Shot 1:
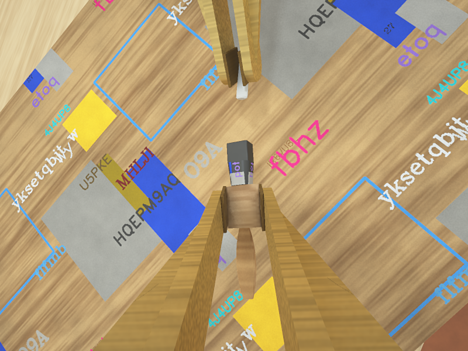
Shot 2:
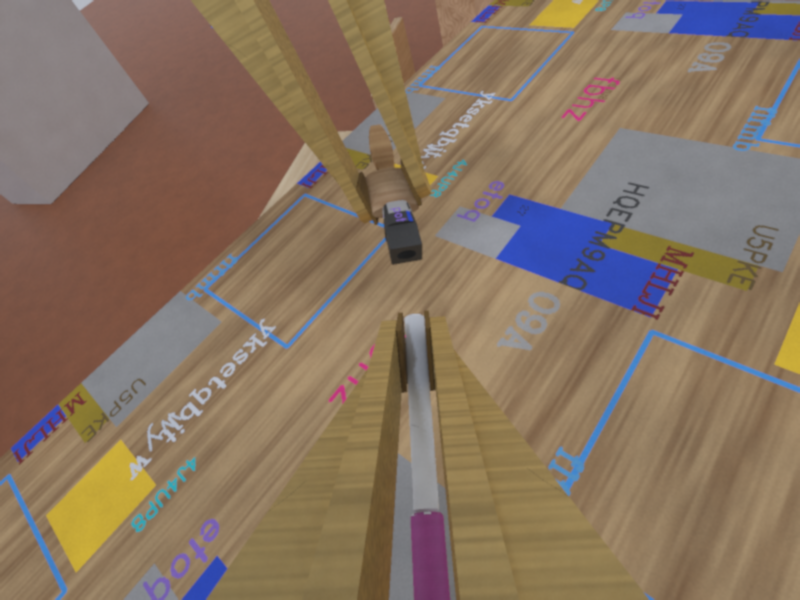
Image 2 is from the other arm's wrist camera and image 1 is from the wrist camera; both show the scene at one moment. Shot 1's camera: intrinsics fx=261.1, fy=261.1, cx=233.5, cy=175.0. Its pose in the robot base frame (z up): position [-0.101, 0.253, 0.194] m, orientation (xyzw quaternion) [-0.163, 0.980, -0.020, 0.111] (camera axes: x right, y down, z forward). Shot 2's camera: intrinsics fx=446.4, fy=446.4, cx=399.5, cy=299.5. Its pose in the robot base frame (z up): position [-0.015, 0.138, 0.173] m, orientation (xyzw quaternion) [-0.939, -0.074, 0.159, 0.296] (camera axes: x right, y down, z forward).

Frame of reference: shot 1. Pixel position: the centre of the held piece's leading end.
[239, 143]
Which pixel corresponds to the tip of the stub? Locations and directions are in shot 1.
[241, 98]
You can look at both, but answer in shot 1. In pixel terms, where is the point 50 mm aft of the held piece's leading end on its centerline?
[245, 240]
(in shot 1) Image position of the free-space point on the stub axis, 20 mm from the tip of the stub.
[238, 134]
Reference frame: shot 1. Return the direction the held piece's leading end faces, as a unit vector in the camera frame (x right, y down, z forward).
[-0.05, -0.99, 0.16]
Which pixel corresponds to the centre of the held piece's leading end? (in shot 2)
[406, 254]
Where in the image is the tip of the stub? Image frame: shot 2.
[414, 316]
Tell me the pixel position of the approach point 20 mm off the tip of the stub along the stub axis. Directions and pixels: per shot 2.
[411, 267]
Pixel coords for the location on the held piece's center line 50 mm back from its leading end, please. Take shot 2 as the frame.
[384, 165]
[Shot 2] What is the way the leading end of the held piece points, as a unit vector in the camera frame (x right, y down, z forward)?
[0.17, 0.81, -0.56]
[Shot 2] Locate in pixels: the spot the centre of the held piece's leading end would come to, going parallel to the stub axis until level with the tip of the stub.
[410, 315]
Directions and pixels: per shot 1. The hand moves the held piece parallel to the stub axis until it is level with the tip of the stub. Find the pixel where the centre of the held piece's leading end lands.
[243, 98]
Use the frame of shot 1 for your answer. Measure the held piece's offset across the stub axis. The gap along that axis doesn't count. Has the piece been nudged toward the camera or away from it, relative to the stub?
Toward it
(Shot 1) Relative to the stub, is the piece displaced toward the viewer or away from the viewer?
Toward the viewer
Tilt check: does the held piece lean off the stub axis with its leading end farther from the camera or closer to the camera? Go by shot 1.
Farther
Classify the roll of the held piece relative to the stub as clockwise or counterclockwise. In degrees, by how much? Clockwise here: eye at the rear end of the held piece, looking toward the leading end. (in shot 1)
Counterclockwise, 2°
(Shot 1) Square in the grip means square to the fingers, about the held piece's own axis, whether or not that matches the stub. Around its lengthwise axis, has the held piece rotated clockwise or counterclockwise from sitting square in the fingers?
Counterclockwise
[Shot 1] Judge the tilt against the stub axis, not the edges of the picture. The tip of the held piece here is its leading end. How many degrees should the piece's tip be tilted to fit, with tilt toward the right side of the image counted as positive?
8°
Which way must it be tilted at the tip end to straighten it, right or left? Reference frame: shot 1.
right
